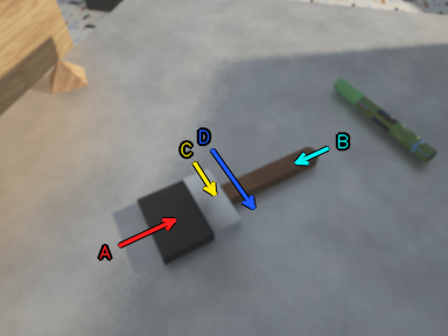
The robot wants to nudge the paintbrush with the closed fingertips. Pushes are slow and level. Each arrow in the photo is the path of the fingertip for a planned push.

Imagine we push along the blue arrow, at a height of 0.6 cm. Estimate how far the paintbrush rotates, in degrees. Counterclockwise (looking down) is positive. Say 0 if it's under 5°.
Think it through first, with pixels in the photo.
The push goes from (212, 150) to (253, 207).
In the photo, it goes mostly down.
The center of mass is at (218, 199).
The push's line passes right of the center of mass.
Pushing down, right of the center of mass, turns it clockwise.
Answer: -31
